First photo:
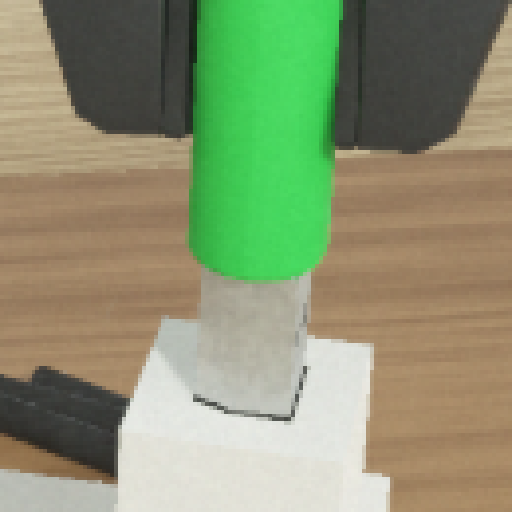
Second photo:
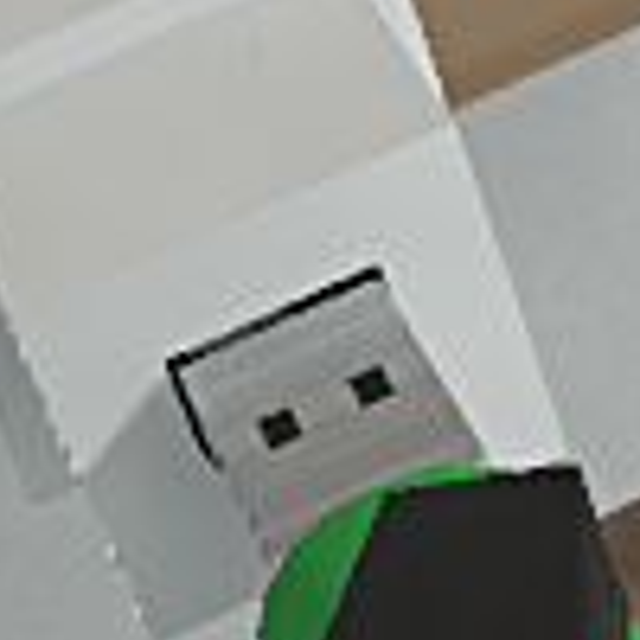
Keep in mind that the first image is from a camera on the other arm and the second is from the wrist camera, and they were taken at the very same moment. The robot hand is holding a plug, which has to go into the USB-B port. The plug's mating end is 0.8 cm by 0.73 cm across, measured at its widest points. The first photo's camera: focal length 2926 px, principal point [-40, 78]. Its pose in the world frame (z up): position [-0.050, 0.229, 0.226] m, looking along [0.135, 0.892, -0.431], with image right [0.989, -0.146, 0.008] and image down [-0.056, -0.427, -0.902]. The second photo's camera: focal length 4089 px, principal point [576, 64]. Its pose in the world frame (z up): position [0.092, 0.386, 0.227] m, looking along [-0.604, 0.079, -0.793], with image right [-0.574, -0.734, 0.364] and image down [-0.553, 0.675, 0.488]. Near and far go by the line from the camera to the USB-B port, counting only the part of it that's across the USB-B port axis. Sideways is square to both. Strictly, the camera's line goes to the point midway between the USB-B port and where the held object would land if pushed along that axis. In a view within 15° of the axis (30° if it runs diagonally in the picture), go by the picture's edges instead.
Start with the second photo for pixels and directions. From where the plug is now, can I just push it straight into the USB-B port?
Yes. It's lined up and straight, so push it straight in.
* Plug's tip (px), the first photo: [249, 385]
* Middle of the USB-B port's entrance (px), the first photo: [249, 387]
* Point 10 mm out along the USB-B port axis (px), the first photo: [256, 271]
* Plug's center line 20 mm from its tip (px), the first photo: [263, 149]
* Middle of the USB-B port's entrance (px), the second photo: [302, 390]
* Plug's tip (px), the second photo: [304, 392]
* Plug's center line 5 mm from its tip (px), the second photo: [348, 470]
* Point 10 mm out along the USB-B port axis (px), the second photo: [391, 549]
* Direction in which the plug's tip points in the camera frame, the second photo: [-0.36, -0.49, 0.79]
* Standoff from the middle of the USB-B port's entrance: 0 mm
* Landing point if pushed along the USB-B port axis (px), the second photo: [303, 390]
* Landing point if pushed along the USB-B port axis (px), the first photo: [249, 387]
